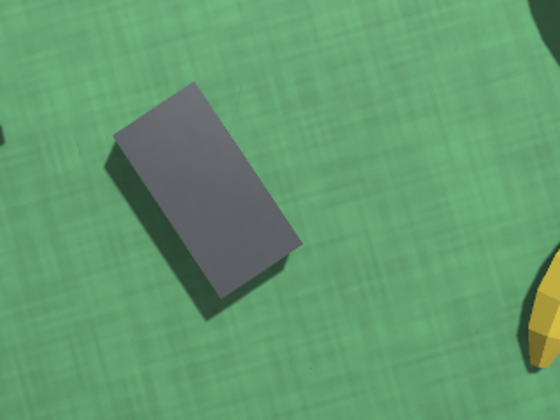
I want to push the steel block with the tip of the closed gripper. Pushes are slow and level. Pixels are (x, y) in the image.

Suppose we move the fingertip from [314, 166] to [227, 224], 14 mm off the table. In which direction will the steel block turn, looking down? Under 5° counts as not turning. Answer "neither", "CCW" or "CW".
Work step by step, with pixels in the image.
In the image, it goes mostly left.
The center of mass is at [207, 186].
The push's line passes below the center of mass.
Pushing left, below the center of mass, turns it clockwise.
Answer: CW
